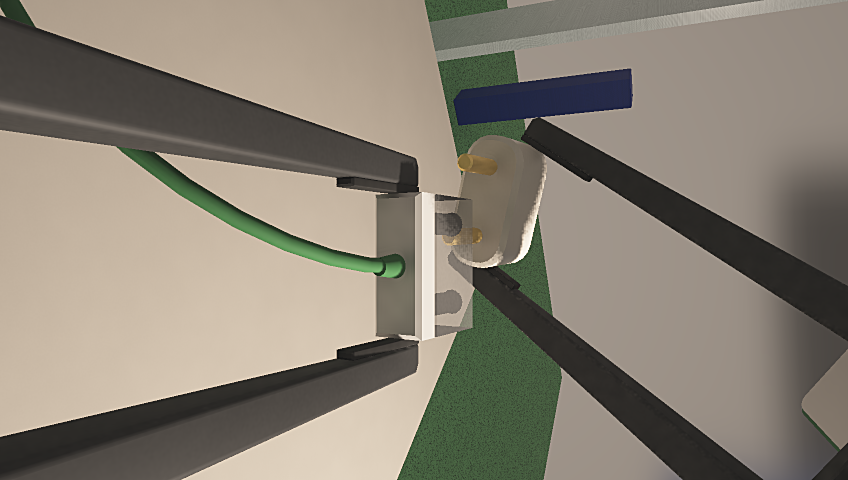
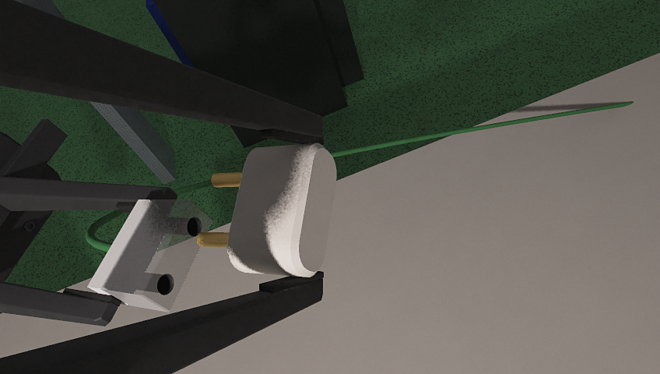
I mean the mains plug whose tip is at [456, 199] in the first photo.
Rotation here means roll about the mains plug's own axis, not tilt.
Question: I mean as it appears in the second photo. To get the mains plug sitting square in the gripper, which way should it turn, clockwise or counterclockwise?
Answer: Counterclockwise

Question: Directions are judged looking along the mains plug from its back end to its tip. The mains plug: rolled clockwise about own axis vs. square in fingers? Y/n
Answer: Yes

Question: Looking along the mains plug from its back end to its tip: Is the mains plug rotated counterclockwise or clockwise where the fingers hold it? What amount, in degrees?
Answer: Clockwise, 20.6 deg

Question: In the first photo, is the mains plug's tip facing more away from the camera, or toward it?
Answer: Toward

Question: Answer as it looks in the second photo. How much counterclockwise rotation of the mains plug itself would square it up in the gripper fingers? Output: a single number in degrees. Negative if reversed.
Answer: 20.6
